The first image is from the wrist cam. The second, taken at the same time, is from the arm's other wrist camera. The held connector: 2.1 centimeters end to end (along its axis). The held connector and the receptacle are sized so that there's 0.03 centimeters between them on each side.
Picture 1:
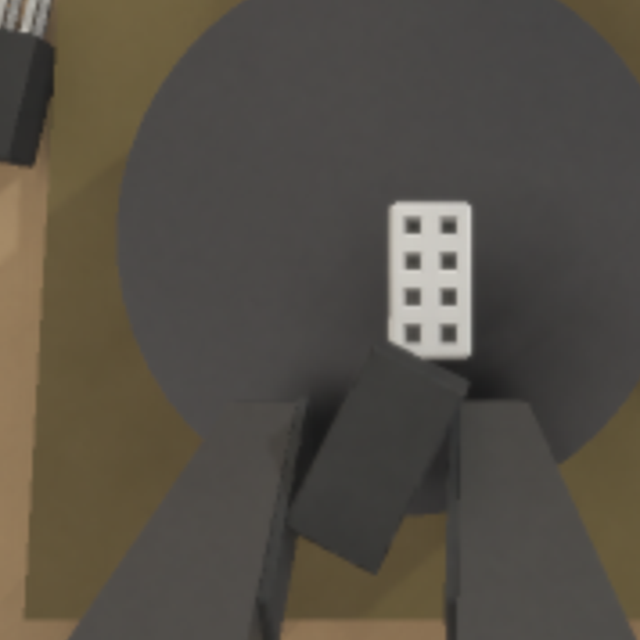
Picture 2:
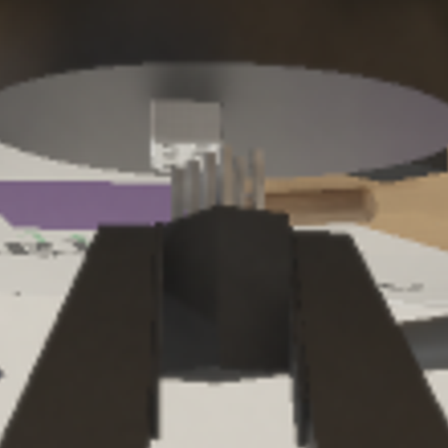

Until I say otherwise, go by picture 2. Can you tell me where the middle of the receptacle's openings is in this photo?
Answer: (186, 157)

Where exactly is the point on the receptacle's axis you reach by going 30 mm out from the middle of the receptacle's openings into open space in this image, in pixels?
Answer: (184, 445)

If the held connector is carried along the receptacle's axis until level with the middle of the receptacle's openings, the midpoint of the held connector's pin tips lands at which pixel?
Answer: (215, 129)

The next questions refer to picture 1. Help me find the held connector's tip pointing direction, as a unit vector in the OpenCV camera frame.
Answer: [0.01, 0.13, 0.99]

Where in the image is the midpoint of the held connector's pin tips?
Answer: (395, 431)

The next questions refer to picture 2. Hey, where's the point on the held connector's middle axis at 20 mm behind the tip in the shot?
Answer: (218, 366)

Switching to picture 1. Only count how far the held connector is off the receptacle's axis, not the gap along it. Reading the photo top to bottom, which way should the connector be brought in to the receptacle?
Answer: Toward the top

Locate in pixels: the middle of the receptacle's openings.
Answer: (430, 279)

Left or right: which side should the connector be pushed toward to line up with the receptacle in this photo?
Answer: right

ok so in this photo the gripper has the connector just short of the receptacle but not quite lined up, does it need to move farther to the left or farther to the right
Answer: farther to the right

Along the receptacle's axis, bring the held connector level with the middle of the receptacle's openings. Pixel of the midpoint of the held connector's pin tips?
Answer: (397, 428)

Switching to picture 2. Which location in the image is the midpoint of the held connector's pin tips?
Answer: (215, 159)

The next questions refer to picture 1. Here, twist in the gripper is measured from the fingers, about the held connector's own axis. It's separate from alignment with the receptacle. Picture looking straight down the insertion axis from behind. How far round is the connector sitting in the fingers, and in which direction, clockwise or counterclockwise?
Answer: 27° clockwise

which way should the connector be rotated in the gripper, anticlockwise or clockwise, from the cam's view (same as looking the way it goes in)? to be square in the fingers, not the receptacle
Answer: anticlockwise

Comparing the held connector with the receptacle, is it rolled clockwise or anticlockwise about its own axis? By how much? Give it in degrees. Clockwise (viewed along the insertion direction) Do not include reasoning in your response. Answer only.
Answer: Clockwise, 27 deg

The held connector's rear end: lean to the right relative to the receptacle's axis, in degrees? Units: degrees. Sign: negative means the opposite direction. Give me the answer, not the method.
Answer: -1
